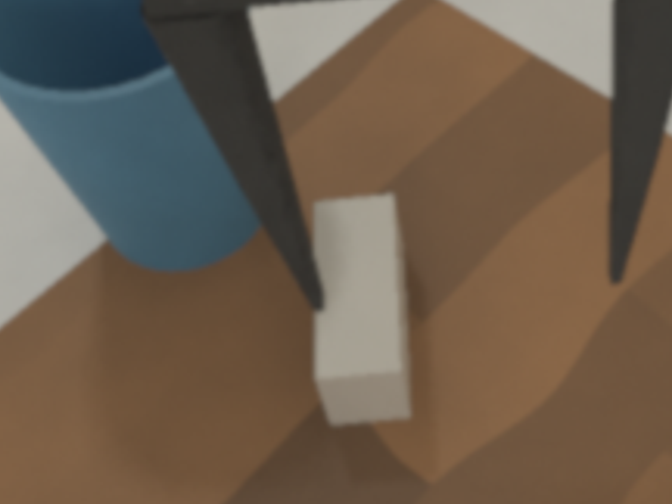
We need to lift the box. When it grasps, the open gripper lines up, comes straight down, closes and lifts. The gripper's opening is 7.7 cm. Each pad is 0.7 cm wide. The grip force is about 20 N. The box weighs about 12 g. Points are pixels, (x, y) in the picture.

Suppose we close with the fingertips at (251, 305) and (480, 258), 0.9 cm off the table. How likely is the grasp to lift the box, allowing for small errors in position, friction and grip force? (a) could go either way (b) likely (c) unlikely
b
